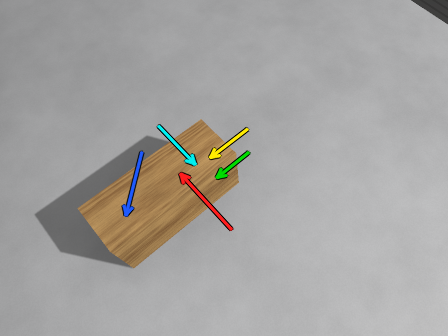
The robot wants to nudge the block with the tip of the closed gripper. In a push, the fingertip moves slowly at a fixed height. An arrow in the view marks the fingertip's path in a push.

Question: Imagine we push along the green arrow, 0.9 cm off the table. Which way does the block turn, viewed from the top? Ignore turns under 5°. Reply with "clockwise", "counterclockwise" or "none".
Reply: none
